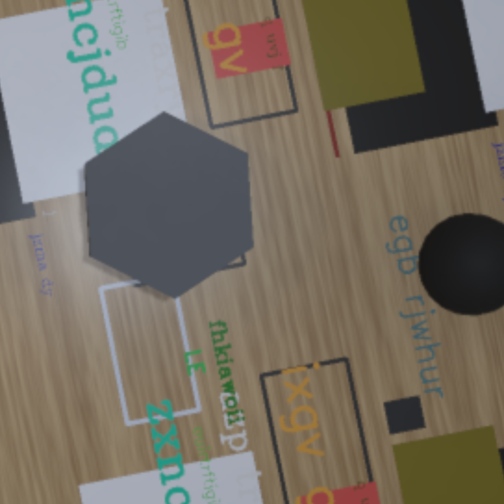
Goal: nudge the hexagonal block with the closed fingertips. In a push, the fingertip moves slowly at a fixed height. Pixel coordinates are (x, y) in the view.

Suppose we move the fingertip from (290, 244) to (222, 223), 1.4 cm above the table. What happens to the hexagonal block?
It slides along with almost no turn.
